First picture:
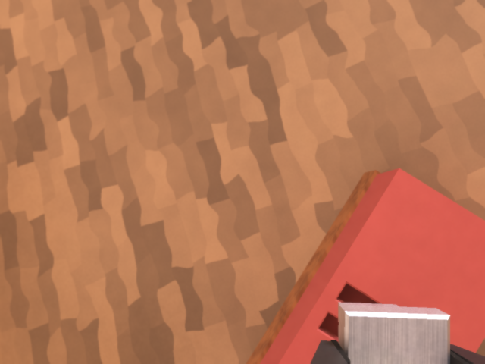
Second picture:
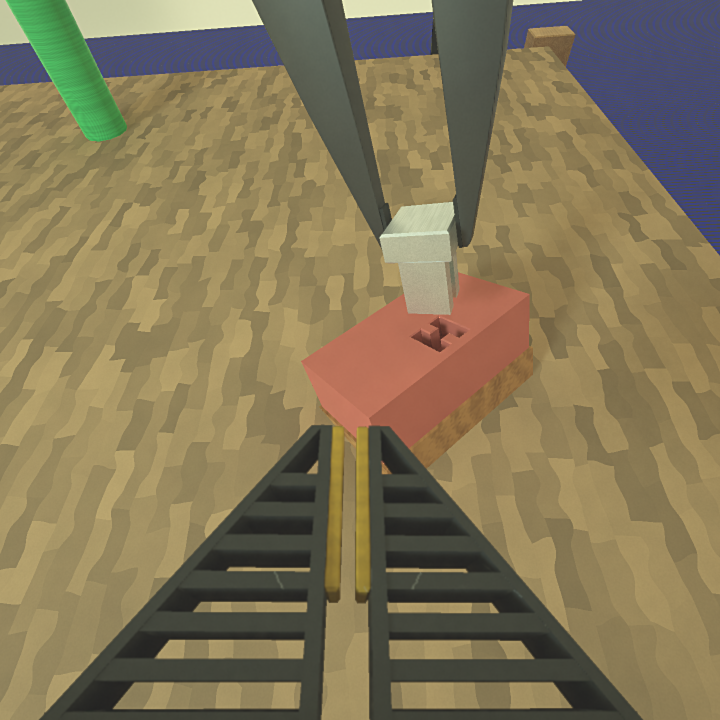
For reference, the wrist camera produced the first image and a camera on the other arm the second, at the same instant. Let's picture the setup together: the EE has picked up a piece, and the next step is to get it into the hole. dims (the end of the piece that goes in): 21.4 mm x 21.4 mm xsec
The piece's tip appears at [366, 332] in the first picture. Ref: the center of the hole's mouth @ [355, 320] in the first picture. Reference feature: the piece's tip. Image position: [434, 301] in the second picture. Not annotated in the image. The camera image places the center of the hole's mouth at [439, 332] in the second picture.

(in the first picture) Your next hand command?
Twist the piece 31 degrees clockwise, as seen from its tail end. Then slide it straight in.
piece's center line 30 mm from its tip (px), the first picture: [385, 354]
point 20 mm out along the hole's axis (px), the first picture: [366, 332]
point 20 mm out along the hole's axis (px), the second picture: [434, 301]
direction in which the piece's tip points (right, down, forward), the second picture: [0.24, 0.73, 0.64]
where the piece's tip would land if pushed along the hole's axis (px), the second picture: [439, 332]
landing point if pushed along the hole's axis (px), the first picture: [355, 320]
